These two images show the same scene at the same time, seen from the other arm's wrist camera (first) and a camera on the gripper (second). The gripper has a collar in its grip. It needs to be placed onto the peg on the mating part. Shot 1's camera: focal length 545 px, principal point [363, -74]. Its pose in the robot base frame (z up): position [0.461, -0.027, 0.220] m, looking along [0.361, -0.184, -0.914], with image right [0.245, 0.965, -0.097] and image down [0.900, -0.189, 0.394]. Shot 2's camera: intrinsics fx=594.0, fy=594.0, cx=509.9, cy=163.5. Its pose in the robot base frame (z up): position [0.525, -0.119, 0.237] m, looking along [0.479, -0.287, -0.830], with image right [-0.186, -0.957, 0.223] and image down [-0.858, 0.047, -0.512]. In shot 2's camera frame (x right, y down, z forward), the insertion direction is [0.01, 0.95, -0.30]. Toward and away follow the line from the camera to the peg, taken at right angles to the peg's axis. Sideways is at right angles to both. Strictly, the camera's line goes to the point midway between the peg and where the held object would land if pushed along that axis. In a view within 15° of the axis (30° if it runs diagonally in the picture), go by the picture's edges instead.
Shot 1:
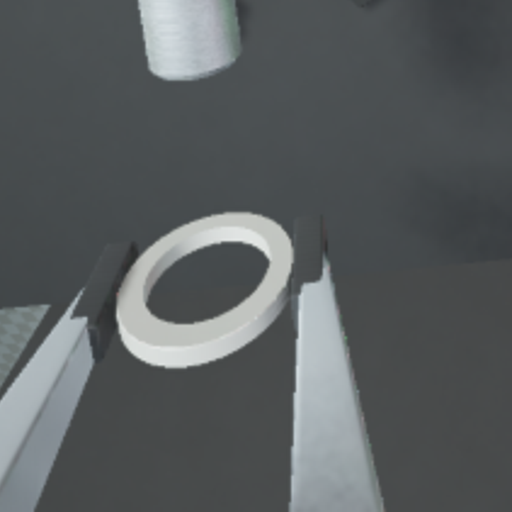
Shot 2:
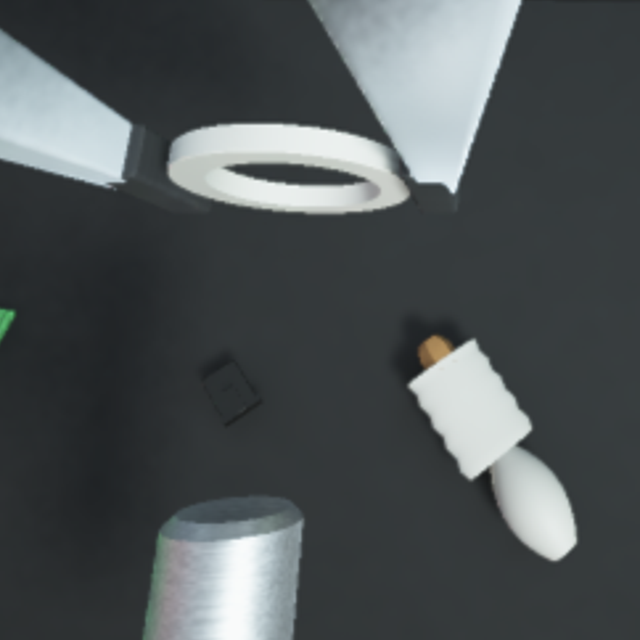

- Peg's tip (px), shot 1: [197, 65]
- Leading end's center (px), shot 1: [208, 270]
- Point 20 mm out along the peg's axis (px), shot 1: [208, 138]
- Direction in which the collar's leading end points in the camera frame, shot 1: [-0.09, -0.98, -0.15]
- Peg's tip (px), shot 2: [235, 508]
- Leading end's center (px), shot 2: [296, 187]
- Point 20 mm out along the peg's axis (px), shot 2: [250, 385]
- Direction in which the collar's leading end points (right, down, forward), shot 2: [0.01, 0.95, -0.30]
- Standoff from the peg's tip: 57.3 mm
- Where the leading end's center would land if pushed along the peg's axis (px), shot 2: [263, 509]
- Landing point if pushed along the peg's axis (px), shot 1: [177, 68]
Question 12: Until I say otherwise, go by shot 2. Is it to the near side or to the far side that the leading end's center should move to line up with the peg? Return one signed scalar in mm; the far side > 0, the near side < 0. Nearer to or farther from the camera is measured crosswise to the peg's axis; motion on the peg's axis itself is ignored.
2.1
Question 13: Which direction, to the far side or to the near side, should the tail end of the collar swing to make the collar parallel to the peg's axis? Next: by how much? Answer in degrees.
0 deg
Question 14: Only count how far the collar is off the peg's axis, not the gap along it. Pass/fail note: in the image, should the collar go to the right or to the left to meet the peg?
To the left
